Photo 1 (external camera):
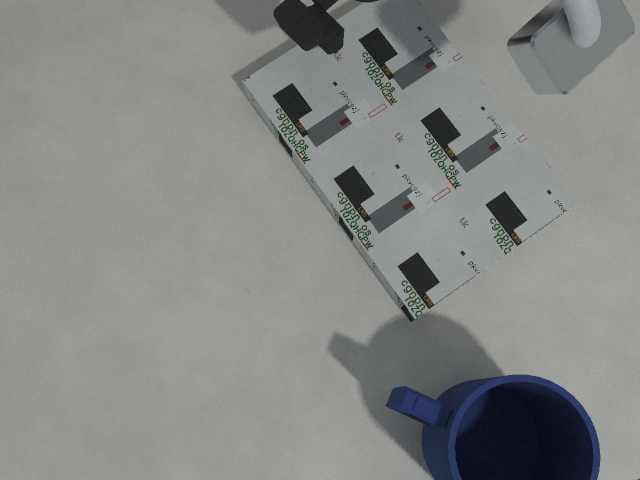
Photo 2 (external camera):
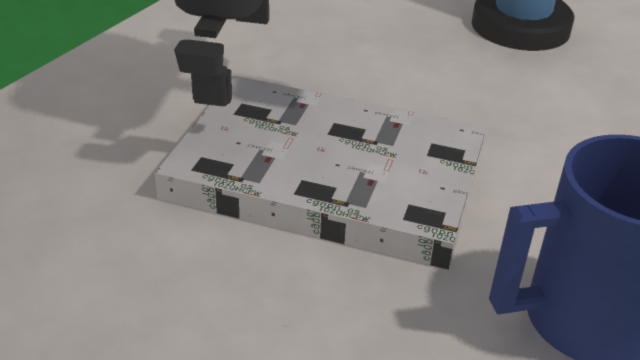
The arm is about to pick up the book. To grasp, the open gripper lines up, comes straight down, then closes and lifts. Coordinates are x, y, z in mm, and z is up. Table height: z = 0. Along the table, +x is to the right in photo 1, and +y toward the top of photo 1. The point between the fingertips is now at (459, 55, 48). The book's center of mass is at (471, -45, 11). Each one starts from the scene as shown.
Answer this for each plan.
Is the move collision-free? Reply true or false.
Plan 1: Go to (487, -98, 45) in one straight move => true
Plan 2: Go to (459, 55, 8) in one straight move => false
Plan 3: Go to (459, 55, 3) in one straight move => false
